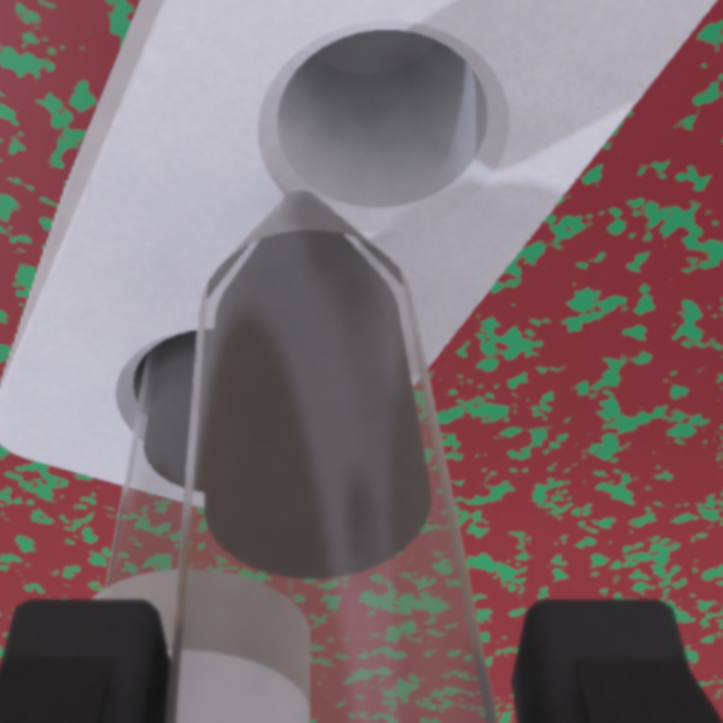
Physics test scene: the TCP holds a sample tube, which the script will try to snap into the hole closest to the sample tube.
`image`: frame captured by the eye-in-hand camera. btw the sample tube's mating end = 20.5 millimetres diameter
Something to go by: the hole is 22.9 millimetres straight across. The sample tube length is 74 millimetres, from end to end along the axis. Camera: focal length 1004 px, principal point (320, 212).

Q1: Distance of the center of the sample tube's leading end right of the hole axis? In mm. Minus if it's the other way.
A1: -9
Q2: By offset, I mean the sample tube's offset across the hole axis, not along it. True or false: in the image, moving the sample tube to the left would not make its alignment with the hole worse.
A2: False
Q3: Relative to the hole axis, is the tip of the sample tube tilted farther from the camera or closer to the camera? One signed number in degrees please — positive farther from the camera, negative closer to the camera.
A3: +3.7
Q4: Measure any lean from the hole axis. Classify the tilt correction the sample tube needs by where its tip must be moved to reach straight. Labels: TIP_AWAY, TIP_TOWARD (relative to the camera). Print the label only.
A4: TIP_TOWARD
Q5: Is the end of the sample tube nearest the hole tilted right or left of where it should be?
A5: left
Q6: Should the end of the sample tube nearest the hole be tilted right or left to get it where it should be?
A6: right
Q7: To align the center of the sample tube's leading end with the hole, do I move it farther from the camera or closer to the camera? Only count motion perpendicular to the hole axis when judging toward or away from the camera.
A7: Closer
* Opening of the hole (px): (383, 134)
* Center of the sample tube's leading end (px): (300, 210)
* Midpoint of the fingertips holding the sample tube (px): (342, 641)
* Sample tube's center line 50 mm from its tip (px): (324, 614)
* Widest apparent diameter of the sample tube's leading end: 46 px
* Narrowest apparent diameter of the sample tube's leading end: 38 px
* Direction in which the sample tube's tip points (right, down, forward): [-0.05, -0.56, 0.83]
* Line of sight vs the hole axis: 33.5°
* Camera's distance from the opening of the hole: 10.8 cm
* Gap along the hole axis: 2 mm
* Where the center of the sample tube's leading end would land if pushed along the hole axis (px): (300, 197)
